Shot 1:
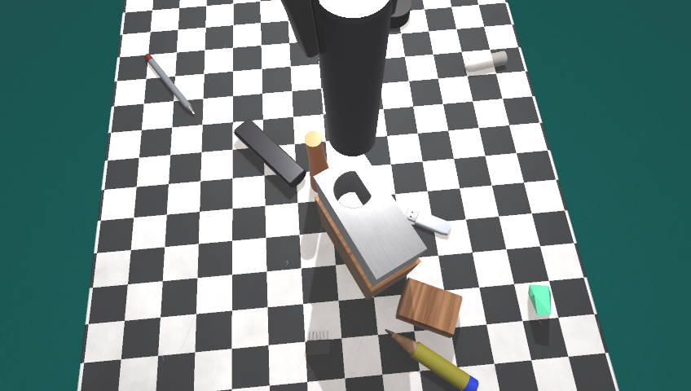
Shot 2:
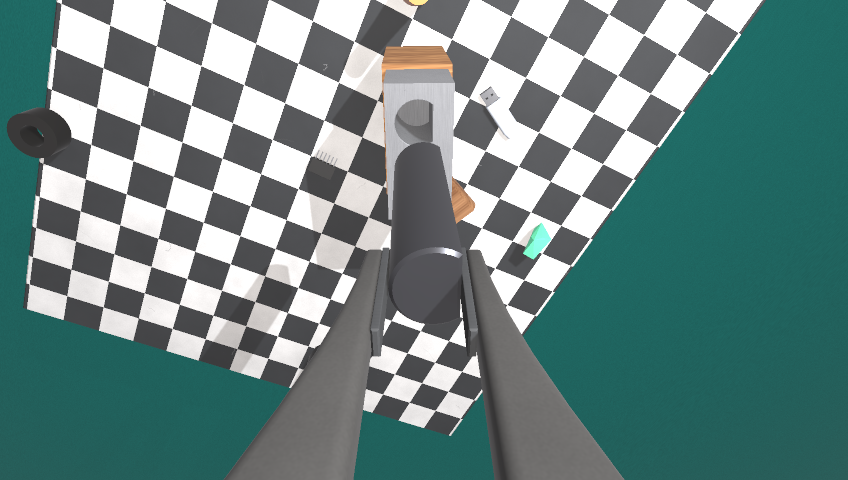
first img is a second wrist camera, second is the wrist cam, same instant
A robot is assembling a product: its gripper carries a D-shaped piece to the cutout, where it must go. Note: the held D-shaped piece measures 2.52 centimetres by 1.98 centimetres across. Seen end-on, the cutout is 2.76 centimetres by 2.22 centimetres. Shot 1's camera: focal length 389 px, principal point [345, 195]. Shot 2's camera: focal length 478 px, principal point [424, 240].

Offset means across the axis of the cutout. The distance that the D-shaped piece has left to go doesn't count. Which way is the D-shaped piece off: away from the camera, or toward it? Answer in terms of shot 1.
away
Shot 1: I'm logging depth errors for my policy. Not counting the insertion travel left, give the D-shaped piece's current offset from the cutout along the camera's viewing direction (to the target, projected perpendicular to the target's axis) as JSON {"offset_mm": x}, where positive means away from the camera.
{"offset_mm": 1.0}
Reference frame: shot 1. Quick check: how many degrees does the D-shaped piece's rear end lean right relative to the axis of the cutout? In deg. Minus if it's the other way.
0
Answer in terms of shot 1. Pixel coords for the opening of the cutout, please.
[353, 189]
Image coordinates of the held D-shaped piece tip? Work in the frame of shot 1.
[352, 135]
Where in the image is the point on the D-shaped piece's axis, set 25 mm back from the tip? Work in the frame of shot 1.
[352, 109]
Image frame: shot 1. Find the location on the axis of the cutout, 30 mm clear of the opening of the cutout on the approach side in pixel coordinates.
[353, 173]
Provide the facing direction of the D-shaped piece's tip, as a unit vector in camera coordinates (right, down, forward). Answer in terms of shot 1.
[0.01, 0.32, 0.95]
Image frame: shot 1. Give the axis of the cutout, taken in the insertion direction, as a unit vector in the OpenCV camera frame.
[0.01, 0.32, 0.95]
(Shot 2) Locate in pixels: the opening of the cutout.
[418, 123]
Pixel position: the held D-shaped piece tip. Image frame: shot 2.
[423, 169]
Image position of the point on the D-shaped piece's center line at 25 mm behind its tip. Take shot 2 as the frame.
[425, 191]
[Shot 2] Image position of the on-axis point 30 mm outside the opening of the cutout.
[419, 138]
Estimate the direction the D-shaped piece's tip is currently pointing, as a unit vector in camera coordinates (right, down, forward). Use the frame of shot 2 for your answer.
[-0.04, -0.48, 0.88]
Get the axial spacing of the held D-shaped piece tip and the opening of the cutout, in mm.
79.7
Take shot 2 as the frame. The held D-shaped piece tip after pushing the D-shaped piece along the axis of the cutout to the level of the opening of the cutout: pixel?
[418, 121]
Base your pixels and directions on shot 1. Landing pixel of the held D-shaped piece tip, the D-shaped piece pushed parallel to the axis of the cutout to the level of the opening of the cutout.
[352, 187]
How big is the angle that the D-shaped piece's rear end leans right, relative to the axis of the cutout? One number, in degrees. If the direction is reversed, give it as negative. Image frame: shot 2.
0
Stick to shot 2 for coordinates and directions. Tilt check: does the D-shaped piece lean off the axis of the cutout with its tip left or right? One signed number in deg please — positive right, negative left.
0
